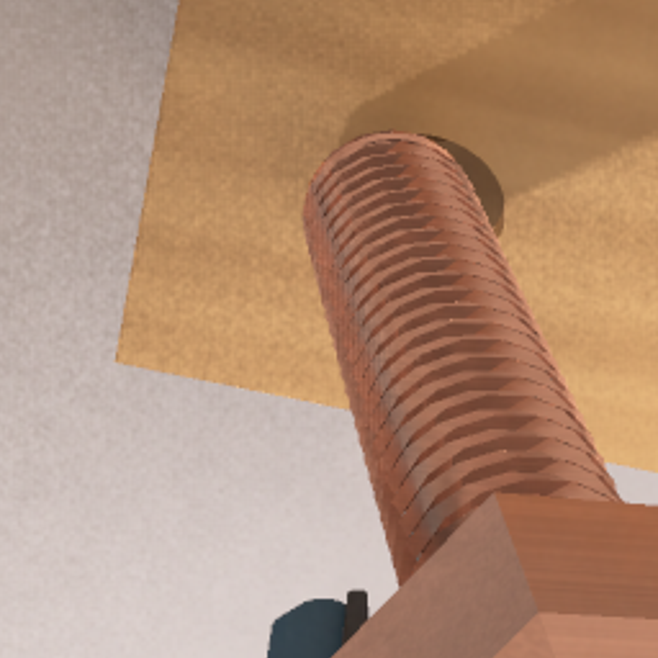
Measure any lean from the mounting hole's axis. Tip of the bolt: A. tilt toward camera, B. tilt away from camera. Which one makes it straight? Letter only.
A
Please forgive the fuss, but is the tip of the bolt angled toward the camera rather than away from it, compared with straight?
No
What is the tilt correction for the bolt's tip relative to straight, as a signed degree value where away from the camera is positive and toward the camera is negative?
-11°
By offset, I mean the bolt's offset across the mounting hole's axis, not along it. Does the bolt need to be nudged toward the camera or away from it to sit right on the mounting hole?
Away from it
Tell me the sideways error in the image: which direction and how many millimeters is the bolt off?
Left, 2.6 mm
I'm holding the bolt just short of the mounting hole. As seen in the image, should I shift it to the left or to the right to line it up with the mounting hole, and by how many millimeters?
To the right, 2.6 mm
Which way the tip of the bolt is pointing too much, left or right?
It points too much to the left.
